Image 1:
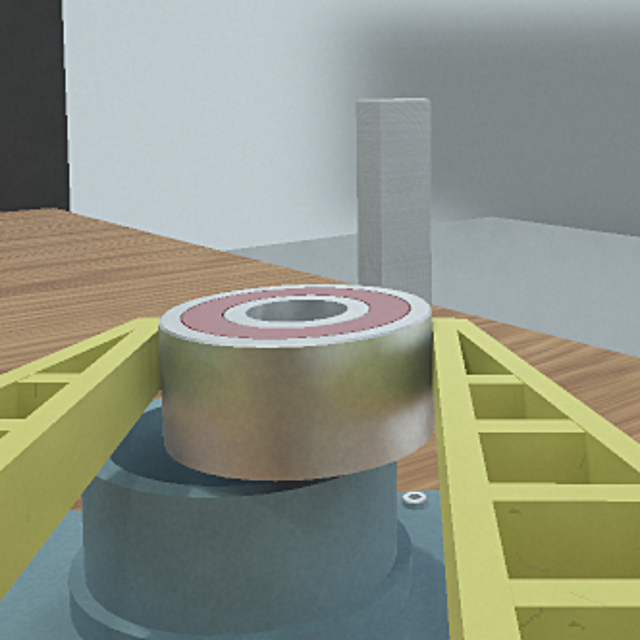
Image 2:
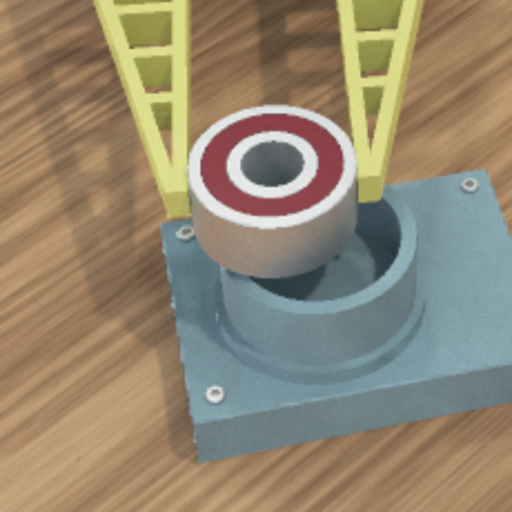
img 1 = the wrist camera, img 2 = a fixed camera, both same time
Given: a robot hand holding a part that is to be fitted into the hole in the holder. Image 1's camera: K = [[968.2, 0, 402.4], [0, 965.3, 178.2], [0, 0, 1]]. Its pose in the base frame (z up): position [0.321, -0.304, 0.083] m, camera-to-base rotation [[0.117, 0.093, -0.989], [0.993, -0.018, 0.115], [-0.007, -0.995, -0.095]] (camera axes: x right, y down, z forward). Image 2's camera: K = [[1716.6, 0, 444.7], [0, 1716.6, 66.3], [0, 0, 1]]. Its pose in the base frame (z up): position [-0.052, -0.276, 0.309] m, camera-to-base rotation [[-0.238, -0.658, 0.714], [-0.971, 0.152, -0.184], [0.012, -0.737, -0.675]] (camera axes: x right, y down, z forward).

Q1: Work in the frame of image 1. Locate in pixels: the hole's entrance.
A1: (242, 432)
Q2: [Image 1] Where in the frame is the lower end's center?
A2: (300, 427)
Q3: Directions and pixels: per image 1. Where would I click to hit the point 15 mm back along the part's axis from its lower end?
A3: (297, 315)
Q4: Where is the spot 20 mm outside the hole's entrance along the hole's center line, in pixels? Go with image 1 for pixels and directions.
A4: (238, 288)
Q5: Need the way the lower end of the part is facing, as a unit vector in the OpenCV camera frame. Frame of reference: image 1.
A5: [0.02, 1.00, 0.09]
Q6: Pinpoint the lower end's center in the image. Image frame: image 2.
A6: (275, 214)
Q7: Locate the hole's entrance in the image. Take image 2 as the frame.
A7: (317, 236)
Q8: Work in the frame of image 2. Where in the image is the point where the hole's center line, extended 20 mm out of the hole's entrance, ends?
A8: (313, 170)
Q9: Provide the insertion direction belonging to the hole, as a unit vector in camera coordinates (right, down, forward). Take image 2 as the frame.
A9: [-0.01, 0.74, 0.68]
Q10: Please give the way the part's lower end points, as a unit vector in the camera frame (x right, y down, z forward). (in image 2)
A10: [-0.03, 0.73, 0.68]
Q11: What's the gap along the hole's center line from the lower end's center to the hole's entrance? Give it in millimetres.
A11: 2.4 mm
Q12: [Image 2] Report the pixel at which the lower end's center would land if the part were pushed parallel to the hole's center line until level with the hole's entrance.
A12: (275, 222)
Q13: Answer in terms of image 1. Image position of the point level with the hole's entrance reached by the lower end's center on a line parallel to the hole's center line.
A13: (301, 445)
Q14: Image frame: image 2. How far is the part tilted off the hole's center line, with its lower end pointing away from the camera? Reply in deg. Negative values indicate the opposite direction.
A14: 1
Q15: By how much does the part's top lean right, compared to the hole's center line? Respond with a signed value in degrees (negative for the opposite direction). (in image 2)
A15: 1
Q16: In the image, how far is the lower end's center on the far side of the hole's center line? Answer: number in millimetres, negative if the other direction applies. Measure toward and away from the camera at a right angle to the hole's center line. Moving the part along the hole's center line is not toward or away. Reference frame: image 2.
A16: 4.9
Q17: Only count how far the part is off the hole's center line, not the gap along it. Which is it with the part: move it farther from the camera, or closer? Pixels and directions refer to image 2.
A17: Move it closer to the camera, 4.9 mm.
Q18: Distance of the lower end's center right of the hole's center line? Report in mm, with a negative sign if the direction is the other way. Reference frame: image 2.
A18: -8.6
